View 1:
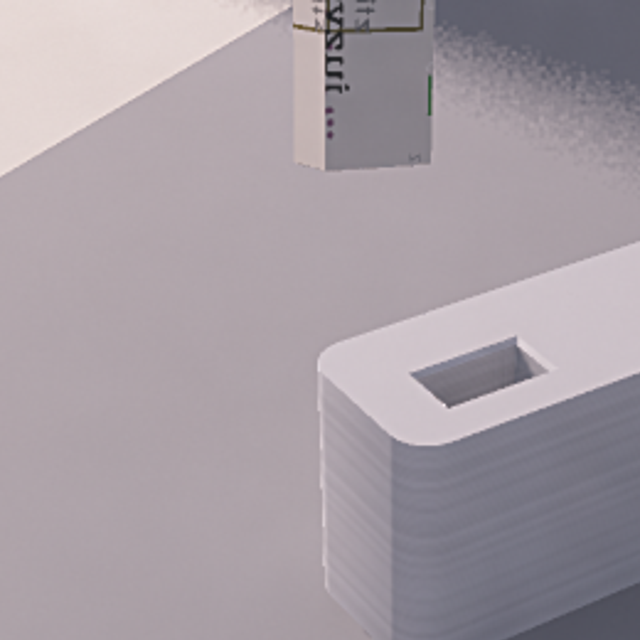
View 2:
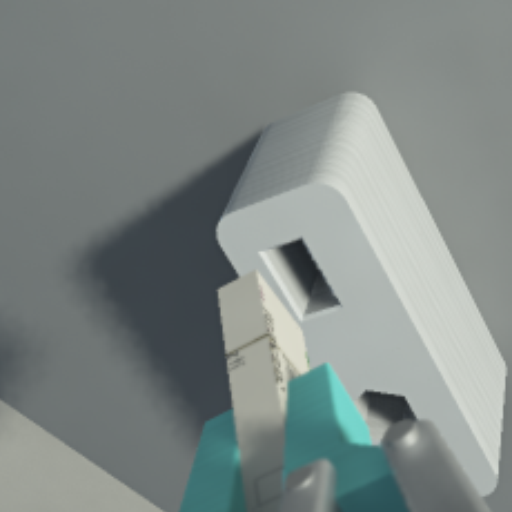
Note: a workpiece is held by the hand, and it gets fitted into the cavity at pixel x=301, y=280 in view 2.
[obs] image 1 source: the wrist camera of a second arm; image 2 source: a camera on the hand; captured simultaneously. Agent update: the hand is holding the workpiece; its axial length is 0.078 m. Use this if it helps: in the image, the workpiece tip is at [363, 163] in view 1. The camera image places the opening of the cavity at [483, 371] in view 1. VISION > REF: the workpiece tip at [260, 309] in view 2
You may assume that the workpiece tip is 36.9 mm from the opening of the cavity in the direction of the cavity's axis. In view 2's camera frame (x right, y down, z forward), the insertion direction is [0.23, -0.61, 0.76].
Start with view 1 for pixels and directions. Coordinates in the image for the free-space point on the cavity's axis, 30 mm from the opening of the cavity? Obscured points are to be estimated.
[488, 200]
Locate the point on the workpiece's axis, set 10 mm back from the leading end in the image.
[363, 92]
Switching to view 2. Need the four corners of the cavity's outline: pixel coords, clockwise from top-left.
[263, 253], [300, 240], [338, 307], [302, 318]
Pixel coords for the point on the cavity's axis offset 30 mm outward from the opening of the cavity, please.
[273, 362]
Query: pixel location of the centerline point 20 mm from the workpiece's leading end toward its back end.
[273, 380]
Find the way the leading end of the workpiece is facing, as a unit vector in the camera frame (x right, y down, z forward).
[-0.10, -0.65, 0.75]
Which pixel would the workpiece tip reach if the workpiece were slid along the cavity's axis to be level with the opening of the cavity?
[298, 210]
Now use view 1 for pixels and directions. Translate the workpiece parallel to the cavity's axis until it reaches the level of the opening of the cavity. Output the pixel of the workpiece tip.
[366, 377]
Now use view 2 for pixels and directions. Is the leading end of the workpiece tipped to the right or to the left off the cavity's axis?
left
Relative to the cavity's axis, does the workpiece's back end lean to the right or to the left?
right
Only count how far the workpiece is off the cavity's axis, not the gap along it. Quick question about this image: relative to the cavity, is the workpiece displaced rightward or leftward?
It's displaced leftward.
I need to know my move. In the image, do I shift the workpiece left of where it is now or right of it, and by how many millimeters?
Right of it, 6 mm
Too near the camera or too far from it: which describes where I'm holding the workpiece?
Too near the camera.
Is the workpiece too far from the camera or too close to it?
Too close to the camera, by 18 mm.
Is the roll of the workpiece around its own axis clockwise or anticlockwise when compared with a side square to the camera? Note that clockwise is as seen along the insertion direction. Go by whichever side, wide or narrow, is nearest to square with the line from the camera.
anticlockwise
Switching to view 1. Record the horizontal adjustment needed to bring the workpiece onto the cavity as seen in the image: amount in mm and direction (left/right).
19 mm right
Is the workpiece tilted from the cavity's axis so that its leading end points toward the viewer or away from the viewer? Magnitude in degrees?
toward, 20°
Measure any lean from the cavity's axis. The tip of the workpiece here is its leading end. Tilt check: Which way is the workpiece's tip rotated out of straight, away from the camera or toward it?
The tip is rotated 20° toward the camera.
